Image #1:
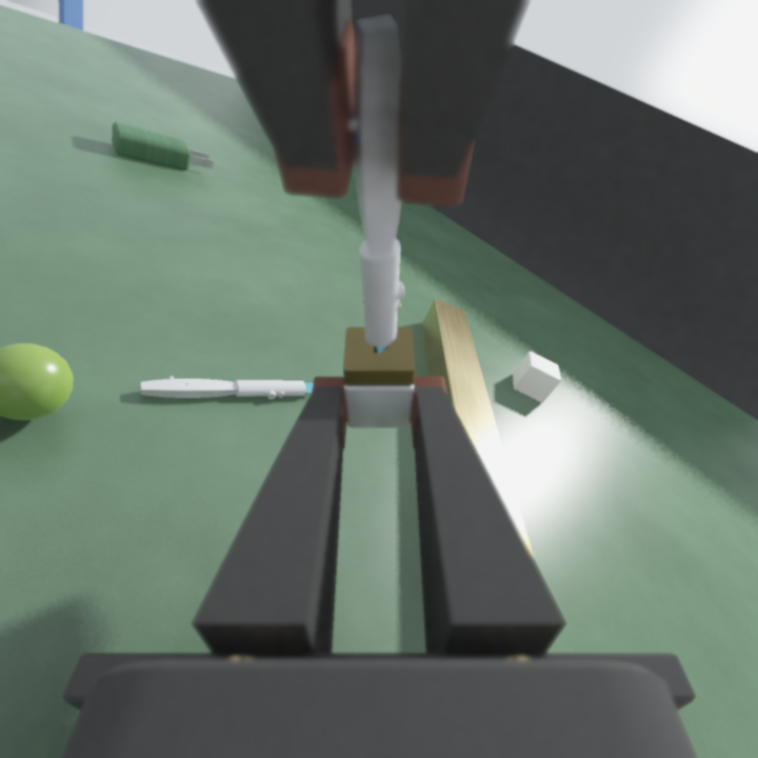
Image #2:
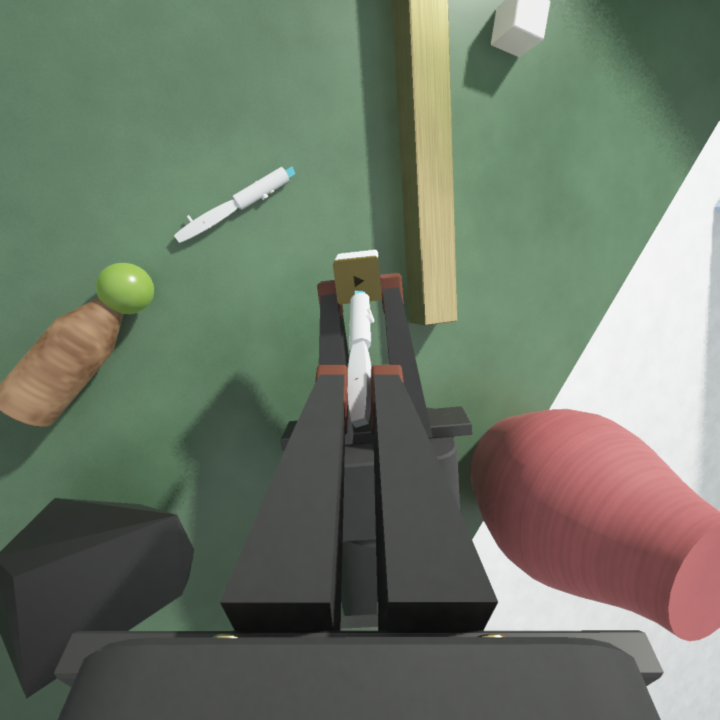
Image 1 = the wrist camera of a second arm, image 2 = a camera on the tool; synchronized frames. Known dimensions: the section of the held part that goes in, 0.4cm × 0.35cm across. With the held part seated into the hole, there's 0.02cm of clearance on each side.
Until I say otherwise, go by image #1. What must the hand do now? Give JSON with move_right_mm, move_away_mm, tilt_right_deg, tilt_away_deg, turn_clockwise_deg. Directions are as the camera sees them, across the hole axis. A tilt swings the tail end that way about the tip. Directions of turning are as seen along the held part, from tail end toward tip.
{"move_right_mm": -0.5, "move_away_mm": 4.2, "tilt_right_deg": 1, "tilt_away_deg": 18, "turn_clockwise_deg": 18}
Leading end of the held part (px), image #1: (380, 345)
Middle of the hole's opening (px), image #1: (378, 347)
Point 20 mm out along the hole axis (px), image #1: (378, 281)
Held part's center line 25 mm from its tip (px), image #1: (380, 279)
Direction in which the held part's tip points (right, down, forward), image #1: [0.01, 0.45, 0.89]
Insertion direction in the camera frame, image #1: [0.00, 0.70, 0.71]
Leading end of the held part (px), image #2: (359, 293)
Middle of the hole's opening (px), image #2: (357, 281)
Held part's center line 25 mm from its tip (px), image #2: (359, 330)
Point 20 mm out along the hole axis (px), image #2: (355, 292)
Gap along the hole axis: 0.004 m
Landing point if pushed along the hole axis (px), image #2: (359, 291)
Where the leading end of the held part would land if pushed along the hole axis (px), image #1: (380, 358)
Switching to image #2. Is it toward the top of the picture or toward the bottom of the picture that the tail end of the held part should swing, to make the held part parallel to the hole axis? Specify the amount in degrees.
17° up
